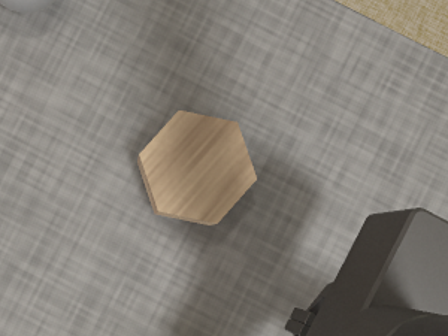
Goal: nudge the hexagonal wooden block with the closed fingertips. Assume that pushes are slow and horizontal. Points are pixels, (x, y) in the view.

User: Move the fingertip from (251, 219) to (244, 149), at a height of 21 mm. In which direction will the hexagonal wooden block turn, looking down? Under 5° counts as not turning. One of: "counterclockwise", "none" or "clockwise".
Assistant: counterclockwise
